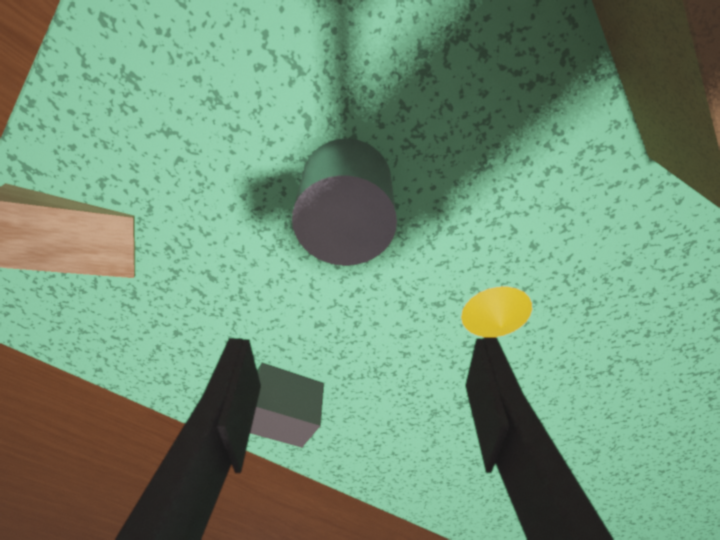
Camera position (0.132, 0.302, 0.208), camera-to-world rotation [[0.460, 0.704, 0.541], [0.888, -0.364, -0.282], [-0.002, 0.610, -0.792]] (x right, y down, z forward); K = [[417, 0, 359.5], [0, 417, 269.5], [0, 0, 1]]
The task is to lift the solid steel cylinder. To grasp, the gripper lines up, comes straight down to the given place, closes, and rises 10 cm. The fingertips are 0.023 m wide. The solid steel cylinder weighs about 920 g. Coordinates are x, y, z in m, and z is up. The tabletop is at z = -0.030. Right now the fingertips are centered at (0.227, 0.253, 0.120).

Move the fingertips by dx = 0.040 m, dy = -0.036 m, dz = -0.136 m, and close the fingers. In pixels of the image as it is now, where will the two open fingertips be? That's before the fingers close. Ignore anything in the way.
(288, 252) and (393, 251)

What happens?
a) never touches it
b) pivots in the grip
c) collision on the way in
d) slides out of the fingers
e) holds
a
